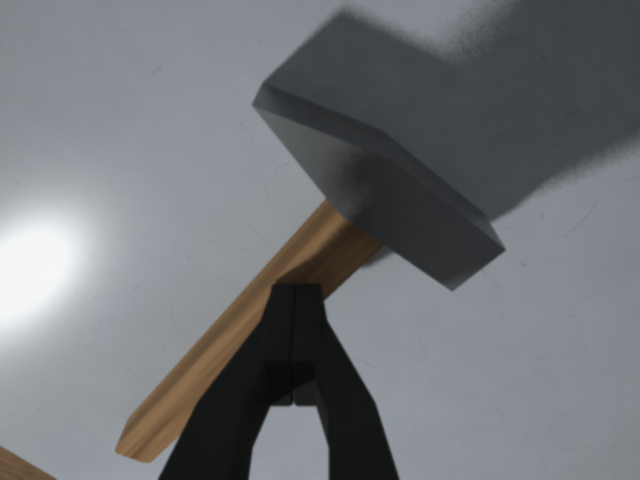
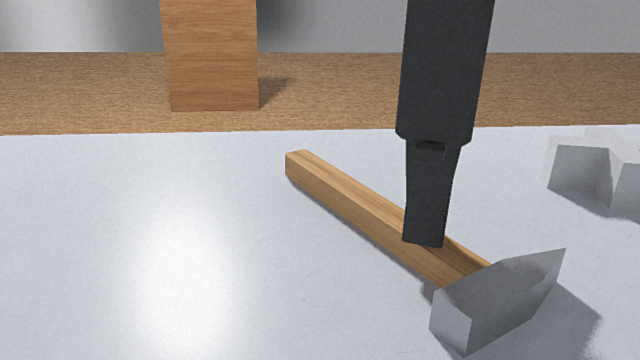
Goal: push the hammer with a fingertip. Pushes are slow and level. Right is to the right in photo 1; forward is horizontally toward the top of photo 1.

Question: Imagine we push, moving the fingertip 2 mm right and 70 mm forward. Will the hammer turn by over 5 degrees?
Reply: Yes

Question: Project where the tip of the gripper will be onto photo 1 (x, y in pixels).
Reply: [298, 91]

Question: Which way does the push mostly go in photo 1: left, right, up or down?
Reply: up

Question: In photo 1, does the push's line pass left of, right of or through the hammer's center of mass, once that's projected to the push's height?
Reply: Left of it
